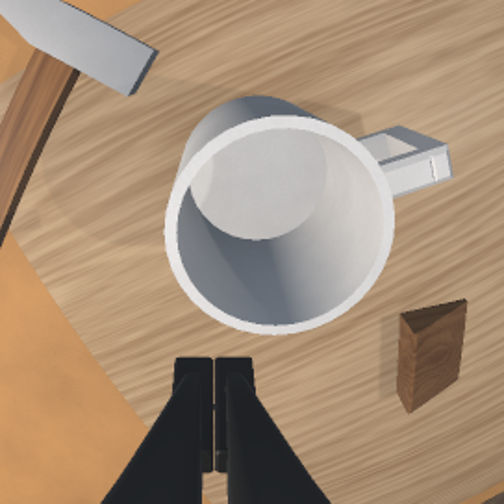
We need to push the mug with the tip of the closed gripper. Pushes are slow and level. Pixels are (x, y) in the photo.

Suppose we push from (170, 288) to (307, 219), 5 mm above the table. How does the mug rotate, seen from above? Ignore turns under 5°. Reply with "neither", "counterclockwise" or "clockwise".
counterclockwise
